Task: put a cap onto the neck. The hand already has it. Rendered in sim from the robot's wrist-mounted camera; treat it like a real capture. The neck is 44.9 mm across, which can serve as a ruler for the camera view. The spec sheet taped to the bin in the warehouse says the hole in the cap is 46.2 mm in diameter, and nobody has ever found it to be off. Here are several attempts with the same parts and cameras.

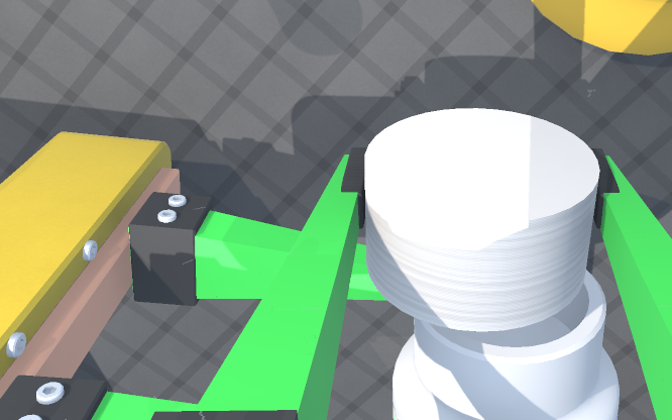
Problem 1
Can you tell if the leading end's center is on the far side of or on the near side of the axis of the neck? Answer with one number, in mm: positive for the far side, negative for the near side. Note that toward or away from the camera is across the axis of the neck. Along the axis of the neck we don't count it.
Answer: 1

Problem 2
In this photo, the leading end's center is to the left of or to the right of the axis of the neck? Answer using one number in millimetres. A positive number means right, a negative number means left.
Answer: -8

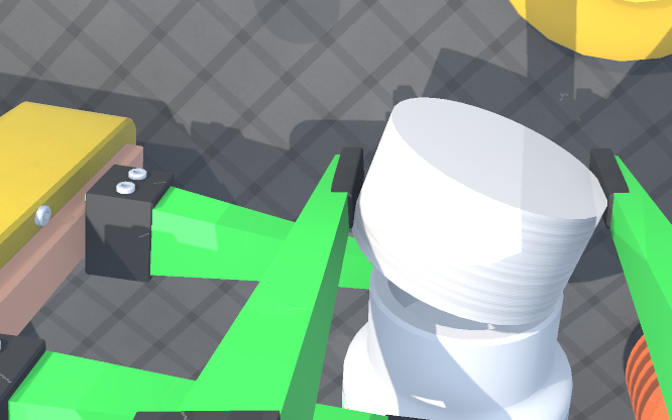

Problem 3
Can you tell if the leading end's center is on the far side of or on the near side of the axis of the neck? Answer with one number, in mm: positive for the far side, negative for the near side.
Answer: -1

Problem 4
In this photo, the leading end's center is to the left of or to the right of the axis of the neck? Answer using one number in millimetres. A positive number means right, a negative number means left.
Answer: -3

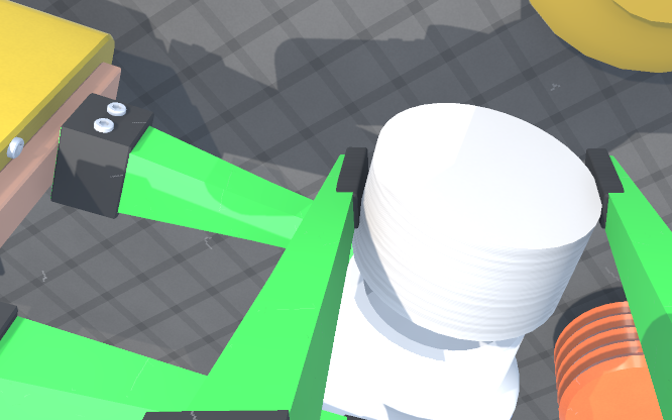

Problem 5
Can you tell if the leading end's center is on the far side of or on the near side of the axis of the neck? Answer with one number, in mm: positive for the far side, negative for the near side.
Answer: 2

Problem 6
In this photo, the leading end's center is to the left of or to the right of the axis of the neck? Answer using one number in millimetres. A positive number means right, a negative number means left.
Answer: 1

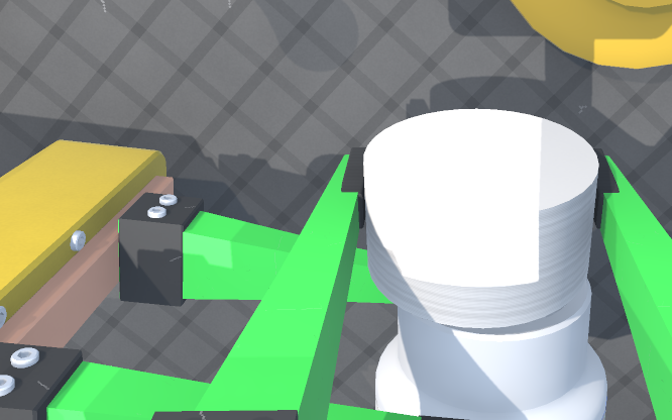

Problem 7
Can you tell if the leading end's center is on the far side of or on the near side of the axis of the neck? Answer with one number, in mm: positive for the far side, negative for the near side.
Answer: 0

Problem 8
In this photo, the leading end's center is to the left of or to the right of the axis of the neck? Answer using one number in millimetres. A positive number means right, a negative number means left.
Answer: -4

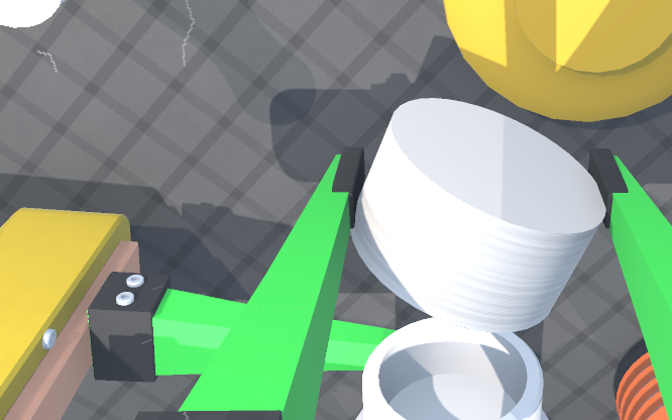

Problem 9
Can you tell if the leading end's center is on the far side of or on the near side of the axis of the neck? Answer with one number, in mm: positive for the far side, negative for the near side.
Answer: 0

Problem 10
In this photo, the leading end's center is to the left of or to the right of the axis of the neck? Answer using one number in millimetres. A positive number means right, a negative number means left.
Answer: 0

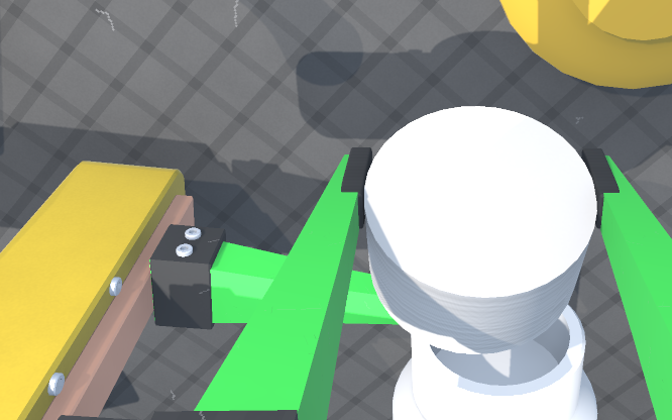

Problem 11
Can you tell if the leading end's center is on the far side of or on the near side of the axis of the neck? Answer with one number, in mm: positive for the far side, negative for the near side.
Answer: 0

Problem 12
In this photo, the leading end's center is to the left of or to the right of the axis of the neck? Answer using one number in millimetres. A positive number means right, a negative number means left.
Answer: -7

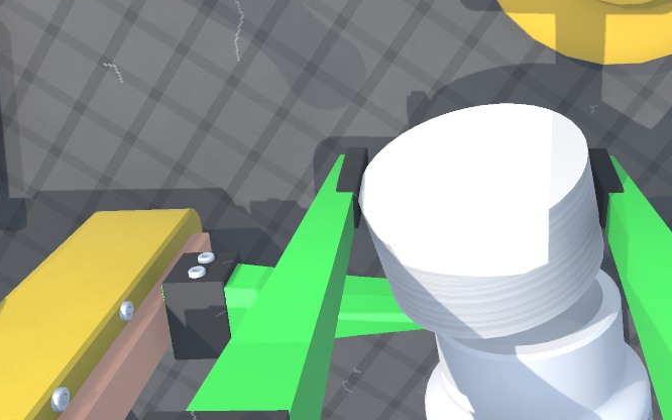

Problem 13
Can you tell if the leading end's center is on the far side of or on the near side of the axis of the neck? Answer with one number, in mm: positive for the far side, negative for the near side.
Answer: 0

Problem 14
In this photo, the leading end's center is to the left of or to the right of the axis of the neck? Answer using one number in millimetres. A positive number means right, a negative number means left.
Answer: -6

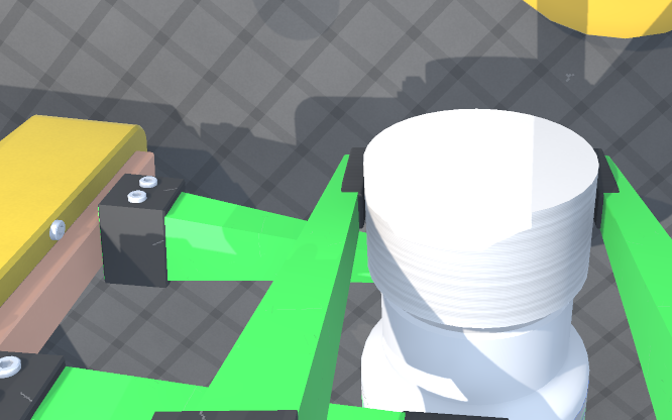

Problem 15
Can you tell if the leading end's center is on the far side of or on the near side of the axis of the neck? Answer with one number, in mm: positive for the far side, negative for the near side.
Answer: 0

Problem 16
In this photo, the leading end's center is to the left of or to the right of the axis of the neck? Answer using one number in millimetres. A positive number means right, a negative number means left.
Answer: 0
